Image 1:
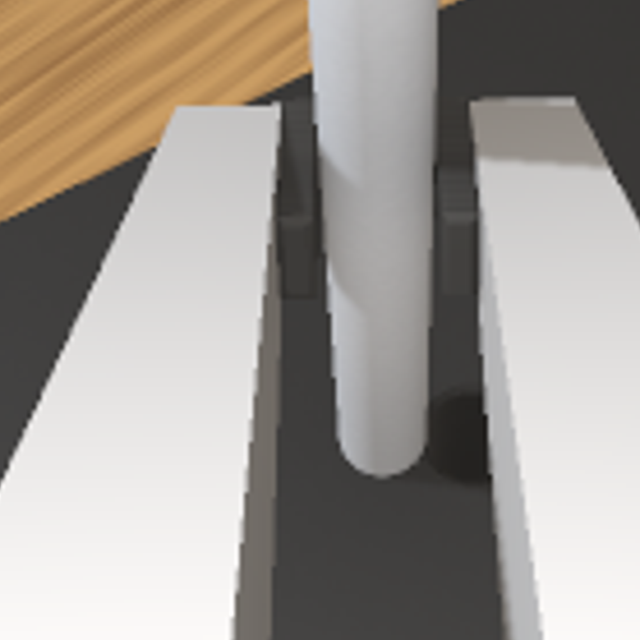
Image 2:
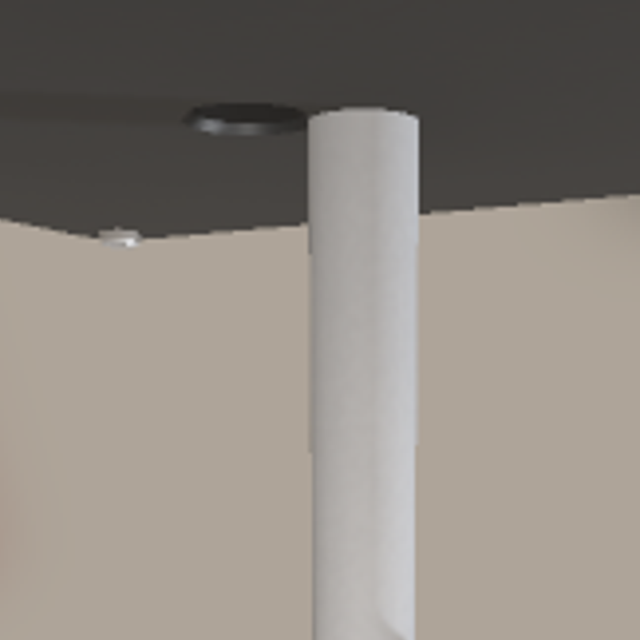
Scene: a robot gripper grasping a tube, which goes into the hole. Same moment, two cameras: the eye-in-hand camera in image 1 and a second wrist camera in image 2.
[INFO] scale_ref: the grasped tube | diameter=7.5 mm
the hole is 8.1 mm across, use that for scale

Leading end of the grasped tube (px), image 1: (382, 434)
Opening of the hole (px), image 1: (472, 434)
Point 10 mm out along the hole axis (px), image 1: (476, 388)
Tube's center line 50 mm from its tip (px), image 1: (376, 146)
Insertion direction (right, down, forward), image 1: [0.00, 0.53, 0.85]
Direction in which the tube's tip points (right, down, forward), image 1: [0.00, 0.53, 0.85]
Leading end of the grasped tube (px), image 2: (363, 122)
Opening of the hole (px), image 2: (248, 119)
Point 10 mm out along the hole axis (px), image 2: (251, 279)
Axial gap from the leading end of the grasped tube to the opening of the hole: 0.1 mm
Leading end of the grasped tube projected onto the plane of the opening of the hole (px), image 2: (363, 120)
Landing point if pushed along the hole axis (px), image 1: (382, 434)
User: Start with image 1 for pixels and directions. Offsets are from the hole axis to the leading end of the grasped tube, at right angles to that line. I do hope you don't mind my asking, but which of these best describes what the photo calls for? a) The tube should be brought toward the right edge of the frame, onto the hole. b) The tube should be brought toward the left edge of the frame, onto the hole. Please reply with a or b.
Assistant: a
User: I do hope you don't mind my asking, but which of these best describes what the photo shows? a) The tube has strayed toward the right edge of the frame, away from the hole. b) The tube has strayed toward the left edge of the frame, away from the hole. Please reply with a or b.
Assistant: b
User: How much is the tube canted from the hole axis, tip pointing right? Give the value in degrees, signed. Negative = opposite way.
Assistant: 0
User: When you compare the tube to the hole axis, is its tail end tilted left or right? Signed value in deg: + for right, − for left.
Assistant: 0
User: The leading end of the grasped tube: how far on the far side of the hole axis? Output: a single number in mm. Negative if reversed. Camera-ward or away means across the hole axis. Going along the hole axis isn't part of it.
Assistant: -0.4
